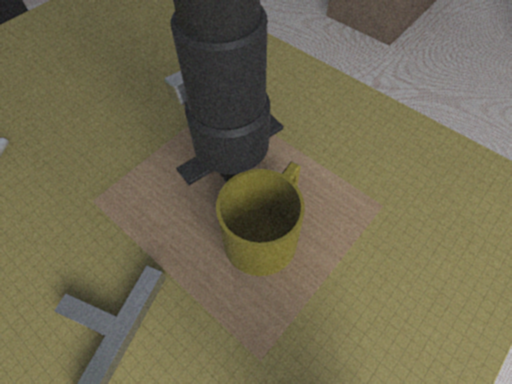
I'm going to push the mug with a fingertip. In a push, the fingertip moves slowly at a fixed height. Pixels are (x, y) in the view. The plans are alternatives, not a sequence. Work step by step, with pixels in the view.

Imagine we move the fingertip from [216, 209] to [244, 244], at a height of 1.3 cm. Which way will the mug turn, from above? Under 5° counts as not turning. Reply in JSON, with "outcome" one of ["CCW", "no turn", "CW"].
Center of mass: [263, 223]
Looking along the push, its line passes 2.5 cm right of the center of mass.
Pushing on the right turns it counterclockwise.
Answer: {"outcome": "CCW"}

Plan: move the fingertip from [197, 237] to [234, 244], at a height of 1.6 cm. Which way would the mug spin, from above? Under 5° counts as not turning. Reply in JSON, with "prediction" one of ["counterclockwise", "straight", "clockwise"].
Center of mass: [263, 223]
Looking along the push, its line passes 2.3 cm right of the center of mass.
Pushing on the right turns it counterclockwise.
Answer: {"prediction": "counterclockwise"}

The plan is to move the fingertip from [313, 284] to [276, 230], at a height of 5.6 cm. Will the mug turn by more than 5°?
Center of mass: [263, 223]
Looking along the push, its line passes 0.1 cm right of the center of mass.
That leaves almost no lever to turn it.
Answer: No.
